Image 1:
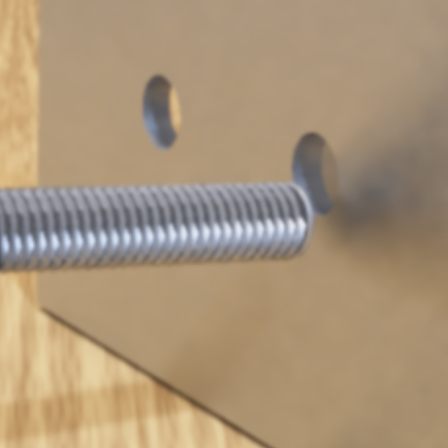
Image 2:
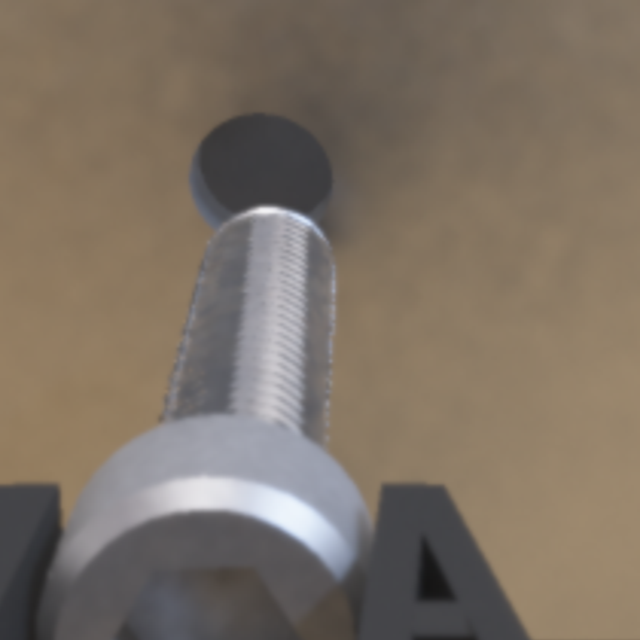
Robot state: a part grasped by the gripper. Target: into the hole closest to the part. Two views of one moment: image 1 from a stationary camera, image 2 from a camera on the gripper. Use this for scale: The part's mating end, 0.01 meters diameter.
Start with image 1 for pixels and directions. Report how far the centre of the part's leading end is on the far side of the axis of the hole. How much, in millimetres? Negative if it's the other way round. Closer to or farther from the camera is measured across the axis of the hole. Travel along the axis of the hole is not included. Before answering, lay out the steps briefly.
Image 1: tip at (291,221), hole at (314,174)
Image 2: tip at (268,270), hole at (261,181)
Let g be the gap along the axis, d the offset away from image 1's camera, and s the offset downward in image 1
s ≈ 5.4 mm
In image 1 it looks 3.7 mm out along the axis: 0.84 g + 0.54 d - 0.01 s = 3.7
In image 2 it looks 2.6 mm across the axis (right is positive): -0.8 d + 0.6 s = 2.6
Solving: g = 4.0 mm, d = 0.8 mm
=> 0.8
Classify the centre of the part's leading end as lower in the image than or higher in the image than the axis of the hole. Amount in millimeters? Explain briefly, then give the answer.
Tip at (291,221), hole at (314,174)
Gap along the axis ≈ 3.9 mm
Pushed straight in, it lands at (317,217)
Its miss has a component of 43.1 px toward the bottom of the picture
Scale that way ≈ 7.94 px/mm
Offset = 43.1 / 7.94 = 5.4 mm
=> lower, 5.4 mm
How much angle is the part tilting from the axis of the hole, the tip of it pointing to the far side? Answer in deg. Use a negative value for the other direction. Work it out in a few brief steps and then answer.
If it were straight, the part would be seen about 58° from end-on
It's seen about 52° from end-on
Its tail end leans 58 - 52 = 6° to the near side, so its tip points to the far side
=> 6
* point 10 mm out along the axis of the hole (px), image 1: (247,182)
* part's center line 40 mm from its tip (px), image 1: (12,230)
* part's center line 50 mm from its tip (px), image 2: (214,597)
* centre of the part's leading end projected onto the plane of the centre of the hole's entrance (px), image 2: (275,248)
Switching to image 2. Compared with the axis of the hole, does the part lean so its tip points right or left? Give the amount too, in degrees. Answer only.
left, 2°
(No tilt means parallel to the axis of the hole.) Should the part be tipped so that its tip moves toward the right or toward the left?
Its tip should move toward the right.
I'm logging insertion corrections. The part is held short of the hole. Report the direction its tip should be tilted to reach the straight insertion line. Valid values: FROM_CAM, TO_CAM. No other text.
TO_CAM
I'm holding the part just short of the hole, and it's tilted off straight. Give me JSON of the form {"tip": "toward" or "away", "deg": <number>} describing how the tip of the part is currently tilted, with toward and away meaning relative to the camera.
{"tip": "away", "deg": 7}
